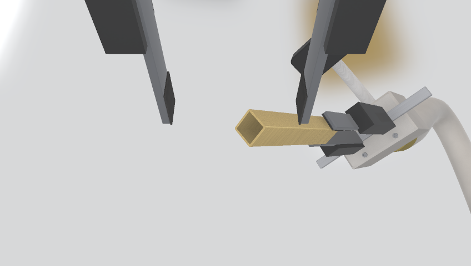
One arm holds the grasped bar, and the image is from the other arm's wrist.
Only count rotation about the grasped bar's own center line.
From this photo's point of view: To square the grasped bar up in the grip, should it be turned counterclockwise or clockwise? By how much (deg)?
11.9 degrees clockwise

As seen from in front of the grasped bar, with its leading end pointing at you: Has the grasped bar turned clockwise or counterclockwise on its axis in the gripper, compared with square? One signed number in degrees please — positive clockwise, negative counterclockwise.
-11.9
